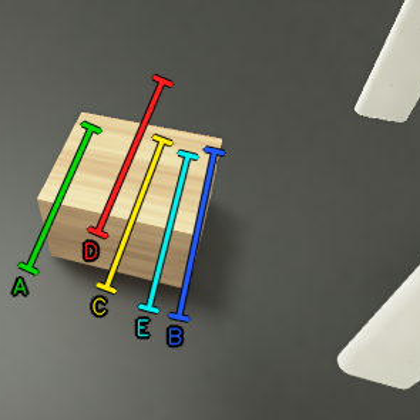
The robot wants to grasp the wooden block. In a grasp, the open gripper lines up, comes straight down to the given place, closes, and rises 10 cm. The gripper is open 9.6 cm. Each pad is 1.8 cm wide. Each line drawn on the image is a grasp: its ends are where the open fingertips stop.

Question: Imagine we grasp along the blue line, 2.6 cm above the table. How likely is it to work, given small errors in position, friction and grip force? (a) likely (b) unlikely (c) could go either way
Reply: a
